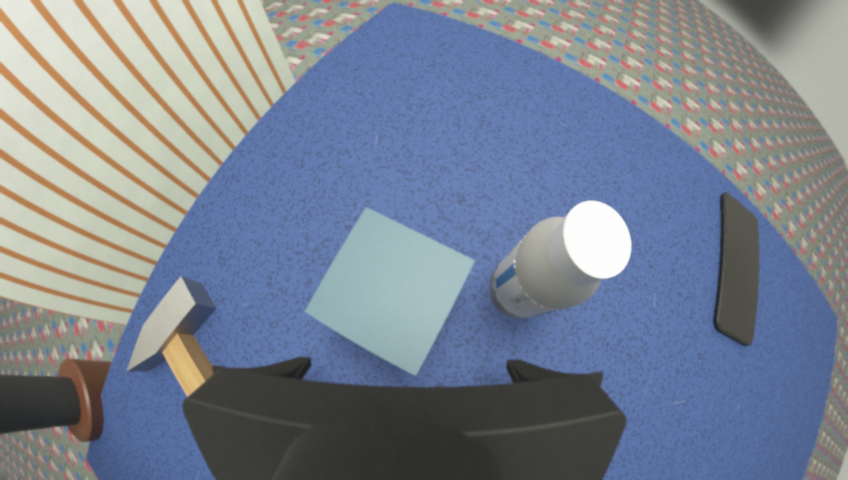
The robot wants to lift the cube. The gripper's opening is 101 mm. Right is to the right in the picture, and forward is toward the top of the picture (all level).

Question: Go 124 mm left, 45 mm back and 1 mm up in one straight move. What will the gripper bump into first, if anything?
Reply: Nothing
